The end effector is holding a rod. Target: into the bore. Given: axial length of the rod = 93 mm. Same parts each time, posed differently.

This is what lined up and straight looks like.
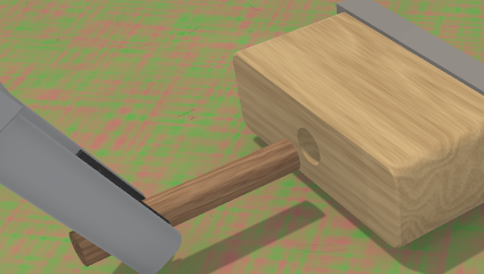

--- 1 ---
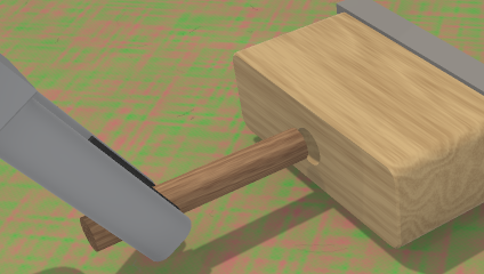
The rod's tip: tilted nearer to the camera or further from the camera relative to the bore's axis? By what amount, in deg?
0 degrees
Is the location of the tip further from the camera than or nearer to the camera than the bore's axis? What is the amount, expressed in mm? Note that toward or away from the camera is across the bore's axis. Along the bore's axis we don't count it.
further, 1.7 mm
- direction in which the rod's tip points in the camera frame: [0.78, -0.42, 0.47]
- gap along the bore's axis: 2.9 mm

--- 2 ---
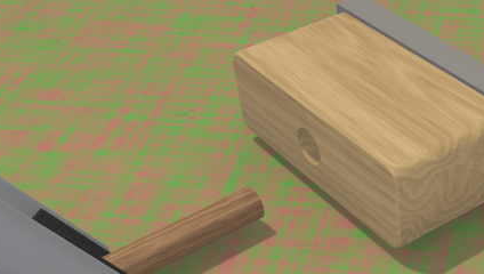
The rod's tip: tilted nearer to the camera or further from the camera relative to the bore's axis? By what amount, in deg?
further, 2 degrees
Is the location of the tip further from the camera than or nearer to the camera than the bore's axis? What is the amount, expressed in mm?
further, 8.2 mm
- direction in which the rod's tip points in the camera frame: [0.75, -0.44, 0.48]
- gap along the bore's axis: 29.2 mm

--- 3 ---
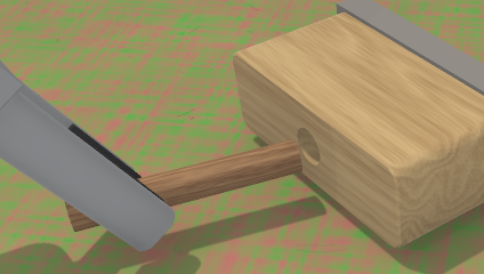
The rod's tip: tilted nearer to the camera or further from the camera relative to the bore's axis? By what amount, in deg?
nearer, 13 degrees
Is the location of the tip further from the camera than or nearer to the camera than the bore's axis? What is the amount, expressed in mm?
further, 1.2 mm
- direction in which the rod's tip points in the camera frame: [0.92, -0.28, 0.26]
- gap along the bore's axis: 6.0 mm

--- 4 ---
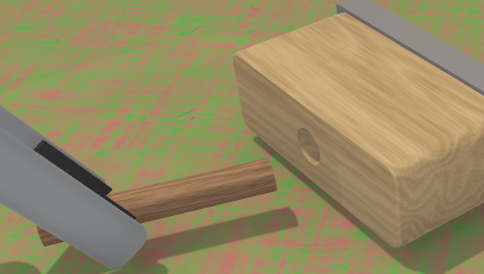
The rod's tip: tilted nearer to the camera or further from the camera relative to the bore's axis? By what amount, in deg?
nearer, 15 degrees
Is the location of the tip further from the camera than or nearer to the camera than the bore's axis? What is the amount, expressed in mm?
further, 3.4 mm
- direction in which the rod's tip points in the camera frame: [0.94, -0.25, 0.23]
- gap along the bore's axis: 18.7 mm

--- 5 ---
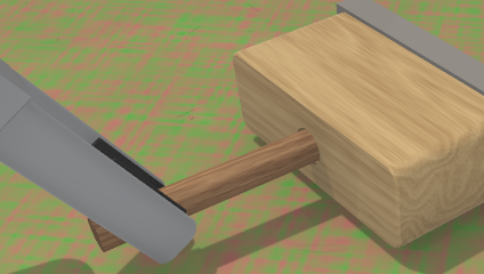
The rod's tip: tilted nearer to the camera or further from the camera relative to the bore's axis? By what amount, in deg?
nearer, 4 degrees
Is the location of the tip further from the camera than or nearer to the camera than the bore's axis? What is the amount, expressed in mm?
nearer, 4.0 mm
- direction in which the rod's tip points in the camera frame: [0.82, -0.41, 0.40]
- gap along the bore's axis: 0.7 mm

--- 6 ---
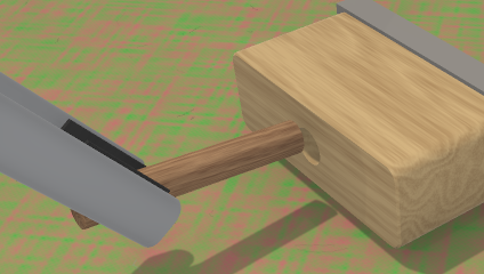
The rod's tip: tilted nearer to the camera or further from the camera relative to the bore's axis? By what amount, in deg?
further, 6 degrees
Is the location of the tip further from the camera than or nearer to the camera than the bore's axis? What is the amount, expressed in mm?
nearer, 4.7 mm
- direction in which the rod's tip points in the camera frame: [0.75, -0.35, 0.55]
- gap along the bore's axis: 6.2 mm

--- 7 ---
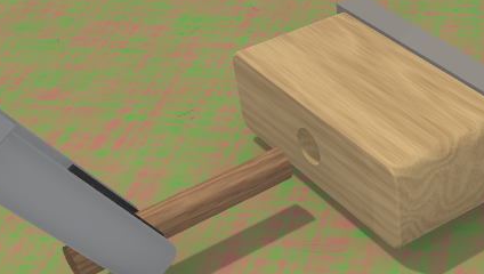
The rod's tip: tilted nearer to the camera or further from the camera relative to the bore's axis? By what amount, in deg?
further, 1 degree
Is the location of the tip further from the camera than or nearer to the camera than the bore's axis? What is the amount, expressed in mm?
further, 1.5 mm
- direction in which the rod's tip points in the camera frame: [0.76, -0.44, 0.47]
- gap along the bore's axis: 13.1 mm
